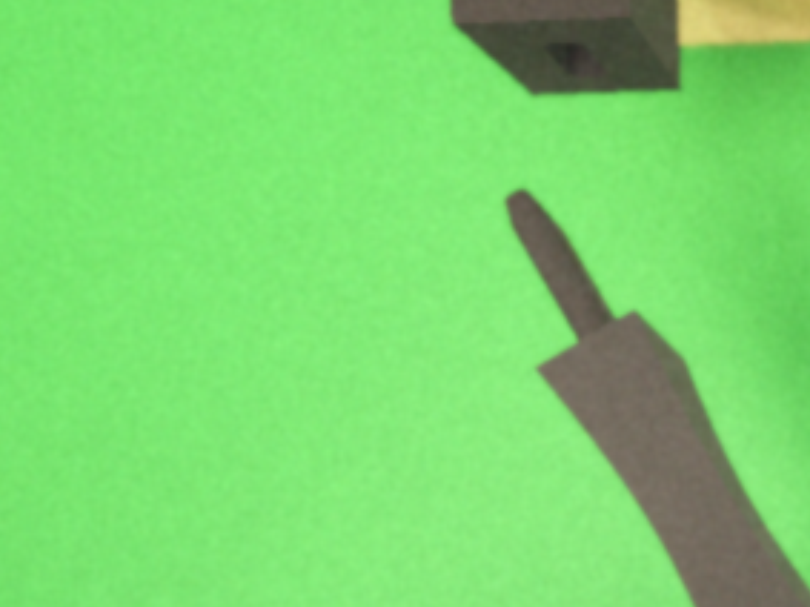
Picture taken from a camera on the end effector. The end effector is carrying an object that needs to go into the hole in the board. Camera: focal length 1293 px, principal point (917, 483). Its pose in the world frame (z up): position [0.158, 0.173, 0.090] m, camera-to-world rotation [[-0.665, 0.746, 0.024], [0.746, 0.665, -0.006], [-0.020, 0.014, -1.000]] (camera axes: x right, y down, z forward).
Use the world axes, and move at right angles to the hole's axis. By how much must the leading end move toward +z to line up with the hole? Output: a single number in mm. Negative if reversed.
0.0
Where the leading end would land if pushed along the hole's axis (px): (518, 62)

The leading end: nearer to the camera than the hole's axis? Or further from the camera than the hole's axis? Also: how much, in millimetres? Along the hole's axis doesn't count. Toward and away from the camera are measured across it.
0.9 mm further

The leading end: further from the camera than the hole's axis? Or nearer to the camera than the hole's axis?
Further

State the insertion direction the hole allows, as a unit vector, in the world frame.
[-0.73, -0.69, 0.00]

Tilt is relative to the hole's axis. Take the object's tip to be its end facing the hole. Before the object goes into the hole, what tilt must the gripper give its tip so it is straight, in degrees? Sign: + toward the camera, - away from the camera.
+12.9°

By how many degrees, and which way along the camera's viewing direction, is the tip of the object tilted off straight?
12.9° away from the camera
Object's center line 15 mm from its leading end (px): (660, 436)
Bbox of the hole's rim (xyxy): [544, 42, 606, 77]
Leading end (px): (522, 202)

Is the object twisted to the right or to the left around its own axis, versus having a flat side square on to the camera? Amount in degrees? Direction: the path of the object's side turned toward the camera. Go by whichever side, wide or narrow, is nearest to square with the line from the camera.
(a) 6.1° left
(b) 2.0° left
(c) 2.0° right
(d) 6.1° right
a

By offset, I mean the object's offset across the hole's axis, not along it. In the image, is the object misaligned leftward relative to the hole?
Yes
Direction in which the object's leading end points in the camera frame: [-0.51, -0.86, 0.06]
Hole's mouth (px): (576, 60)

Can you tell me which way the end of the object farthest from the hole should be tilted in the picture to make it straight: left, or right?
Left

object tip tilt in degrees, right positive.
-26.8

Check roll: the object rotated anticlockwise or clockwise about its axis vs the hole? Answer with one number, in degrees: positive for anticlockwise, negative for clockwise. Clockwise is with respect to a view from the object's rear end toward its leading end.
-3.0
